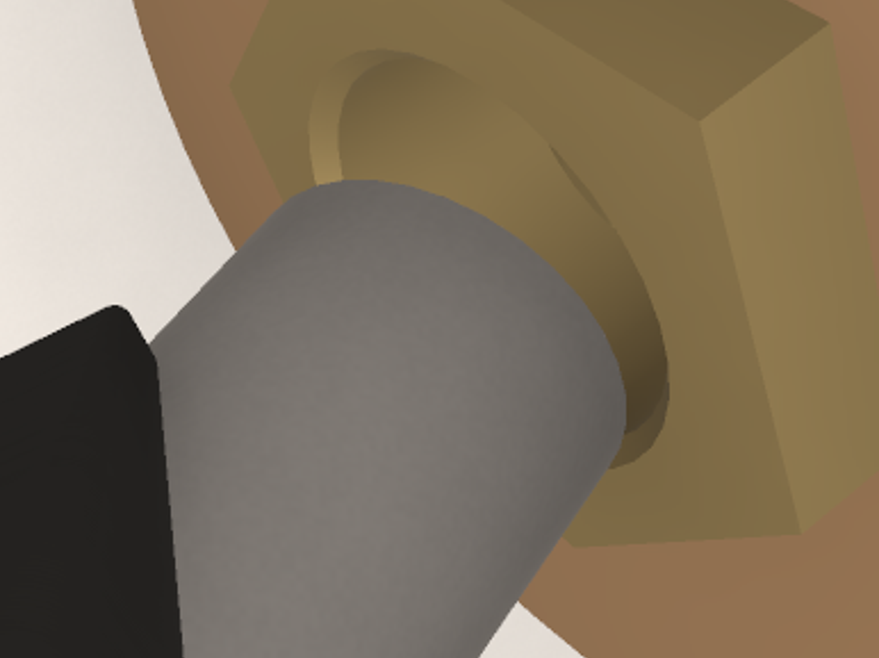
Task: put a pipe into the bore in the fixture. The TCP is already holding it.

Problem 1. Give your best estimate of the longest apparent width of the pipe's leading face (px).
420 px
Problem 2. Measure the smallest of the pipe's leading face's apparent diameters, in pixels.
258 px
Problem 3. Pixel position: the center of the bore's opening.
(468, 273)
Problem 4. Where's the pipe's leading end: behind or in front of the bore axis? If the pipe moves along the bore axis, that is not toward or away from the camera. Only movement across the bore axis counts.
behind
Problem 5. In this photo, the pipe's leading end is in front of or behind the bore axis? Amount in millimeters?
behind, 2.8 mm
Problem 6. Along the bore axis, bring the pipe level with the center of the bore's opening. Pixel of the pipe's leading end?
(480, 311)
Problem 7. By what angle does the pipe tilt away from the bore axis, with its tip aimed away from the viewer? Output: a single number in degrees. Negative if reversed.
14.7
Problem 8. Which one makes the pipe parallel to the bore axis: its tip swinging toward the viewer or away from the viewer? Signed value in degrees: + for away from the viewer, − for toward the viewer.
-14.7
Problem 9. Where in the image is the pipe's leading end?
(422, 354)
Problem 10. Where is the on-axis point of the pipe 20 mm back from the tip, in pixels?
(300, 505)
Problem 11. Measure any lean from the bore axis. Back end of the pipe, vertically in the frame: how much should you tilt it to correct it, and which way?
11.1°, up
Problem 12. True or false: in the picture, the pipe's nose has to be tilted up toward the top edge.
False
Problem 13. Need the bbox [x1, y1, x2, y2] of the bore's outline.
[322, 73, 647, 451]
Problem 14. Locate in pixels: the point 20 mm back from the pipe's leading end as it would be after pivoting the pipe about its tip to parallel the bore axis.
(252, 484)
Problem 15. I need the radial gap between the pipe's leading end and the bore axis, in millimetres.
4.4 mm
